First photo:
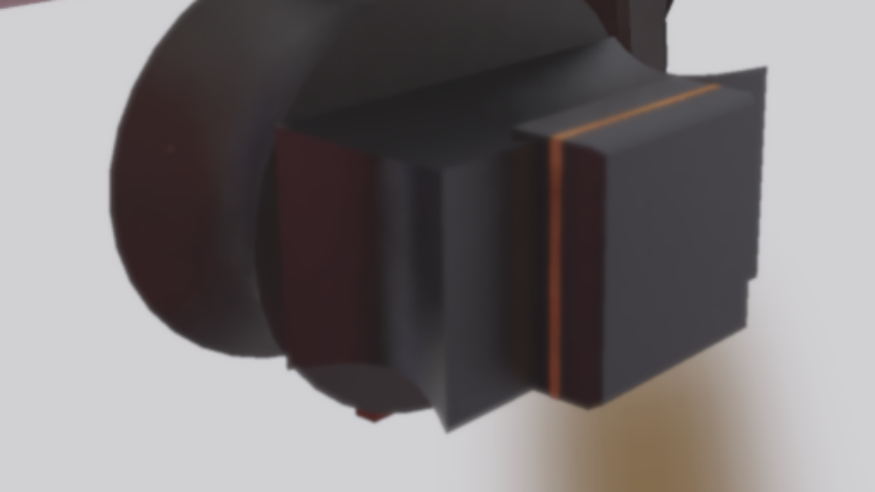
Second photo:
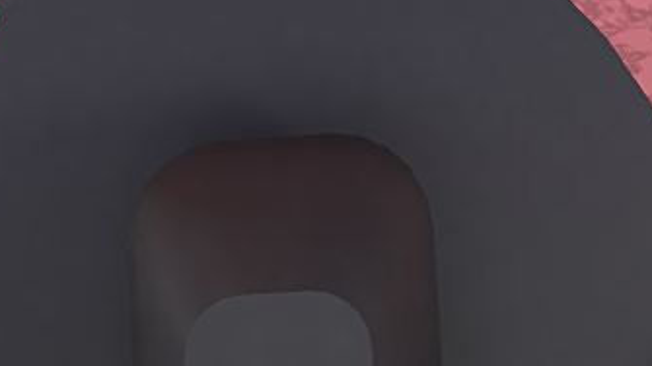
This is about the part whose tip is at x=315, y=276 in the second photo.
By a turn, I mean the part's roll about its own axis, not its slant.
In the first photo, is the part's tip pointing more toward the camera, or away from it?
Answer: toward
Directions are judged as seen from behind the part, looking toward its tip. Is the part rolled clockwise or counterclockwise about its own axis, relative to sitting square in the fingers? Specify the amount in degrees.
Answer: 4° counterclockwise
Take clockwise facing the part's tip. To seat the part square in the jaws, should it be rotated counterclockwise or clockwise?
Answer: counterclockwise
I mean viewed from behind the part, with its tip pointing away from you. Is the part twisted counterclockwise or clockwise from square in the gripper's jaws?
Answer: counterclockwise
